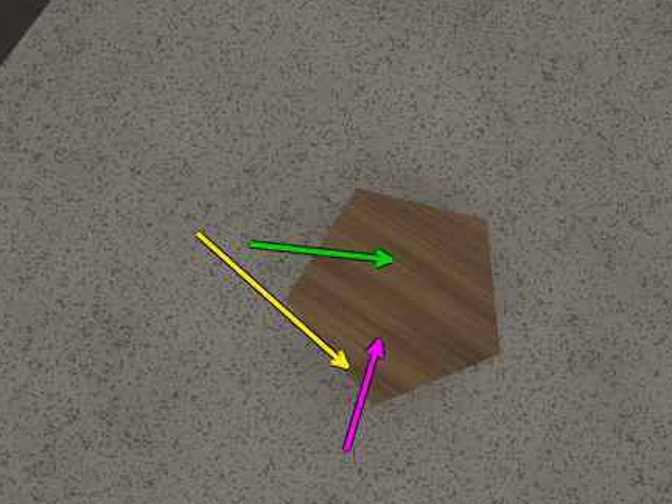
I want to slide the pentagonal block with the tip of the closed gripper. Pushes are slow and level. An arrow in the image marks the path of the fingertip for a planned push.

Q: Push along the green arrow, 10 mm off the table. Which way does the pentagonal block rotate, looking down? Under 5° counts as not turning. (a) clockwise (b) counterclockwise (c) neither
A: a
